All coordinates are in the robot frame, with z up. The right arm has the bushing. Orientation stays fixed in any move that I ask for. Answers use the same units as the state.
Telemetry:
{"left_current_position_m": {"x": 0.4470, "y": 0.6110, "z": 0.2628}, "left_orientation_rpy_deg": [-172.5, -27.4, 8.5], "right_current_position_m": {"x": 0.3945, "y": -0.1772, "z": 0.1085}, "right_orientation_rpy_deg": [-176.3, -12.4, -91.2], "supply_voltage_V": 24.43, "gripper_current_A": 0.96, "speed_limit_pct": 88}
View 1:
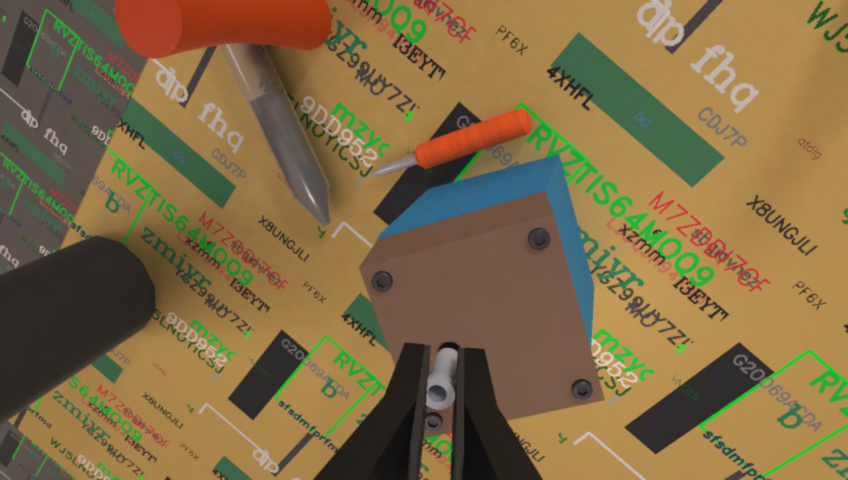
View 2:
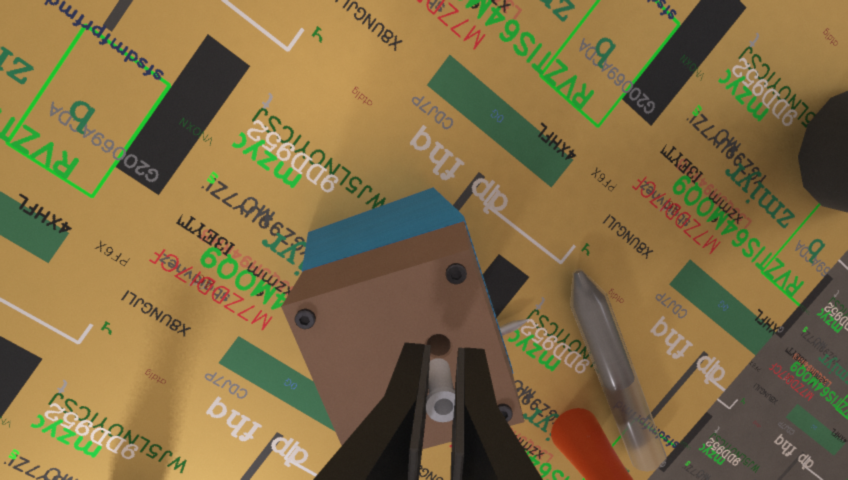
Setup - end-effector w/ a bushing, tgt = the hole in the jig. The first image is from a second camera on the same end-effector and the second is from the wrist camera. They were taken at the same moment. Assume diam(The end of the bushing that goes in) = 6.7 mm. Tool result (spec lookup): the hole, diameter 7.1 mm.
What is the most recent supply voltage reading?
24.43 V
